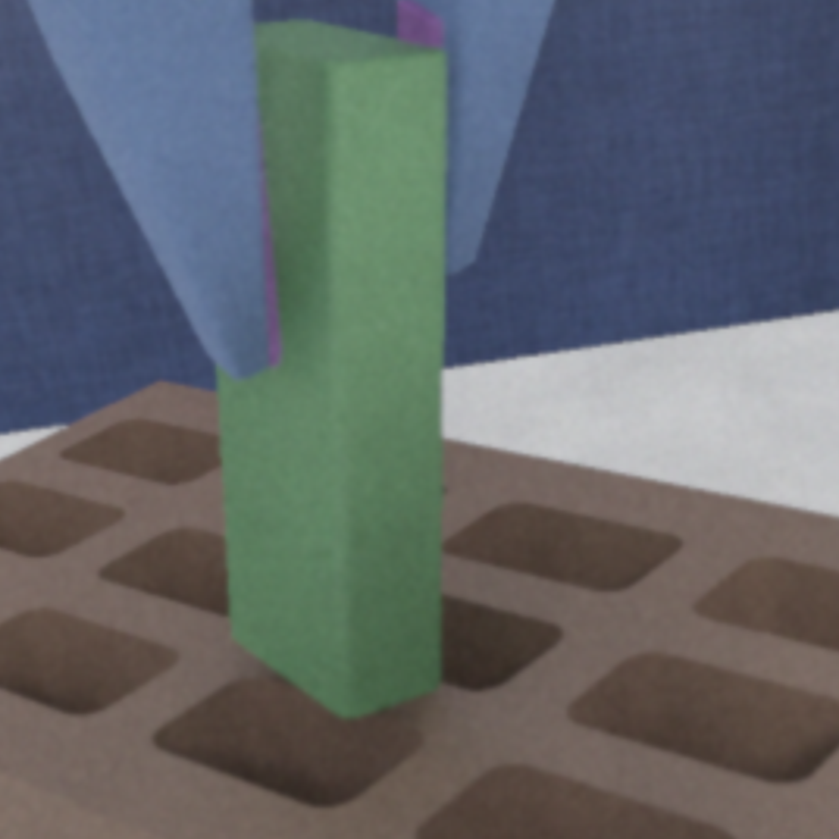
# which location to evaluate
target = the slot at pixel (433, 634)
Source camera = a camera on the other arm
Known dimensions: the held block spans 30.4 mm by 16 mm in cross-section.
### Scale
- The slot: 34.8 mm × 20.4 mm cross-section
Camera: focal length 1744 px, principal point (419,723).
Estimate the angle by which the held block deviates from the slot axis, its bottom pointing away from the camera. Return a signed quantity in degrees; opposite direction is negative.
-2

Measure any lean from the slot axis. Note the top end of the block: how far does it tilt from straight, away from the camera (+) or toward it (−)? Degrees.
2°

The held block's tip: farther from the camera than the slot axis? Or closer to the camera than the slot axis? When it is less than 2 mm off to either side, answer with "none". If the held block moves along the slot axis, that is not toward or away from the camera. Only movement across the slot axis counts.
closer

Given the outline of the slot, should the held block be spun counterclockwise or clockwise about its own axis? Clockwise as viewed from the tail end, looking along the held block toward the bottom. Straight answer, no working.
counterclockwise

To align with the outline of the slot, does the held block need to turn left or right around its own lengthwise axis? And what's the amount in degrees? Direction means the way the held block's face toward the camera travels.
15° right

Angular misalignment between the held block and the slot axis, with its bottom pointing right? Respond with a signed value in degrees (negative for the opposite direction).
-7

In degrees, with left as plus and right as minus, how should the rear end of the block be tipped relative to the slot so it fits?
+7°

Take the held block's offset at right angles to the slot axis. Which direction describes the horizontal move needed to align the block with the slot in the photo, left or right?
Right

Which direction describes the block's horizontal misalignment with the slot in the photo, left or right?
Left

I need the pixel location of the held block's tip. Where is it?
(333,661)

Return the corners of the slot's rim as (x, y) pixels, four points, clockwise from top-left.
(295,638), (386,578), (576,629), (488,697)

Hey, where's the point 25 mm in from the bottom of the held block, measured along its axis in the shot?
(329,488)

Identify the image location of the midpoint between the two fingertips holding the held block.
(344,312)

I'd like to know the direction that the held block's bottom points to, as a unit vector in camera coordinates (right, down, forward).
[0.00, 0.87, 0.49]

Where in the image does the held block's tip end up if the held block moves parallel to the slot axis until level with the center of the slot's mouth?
(335,676)
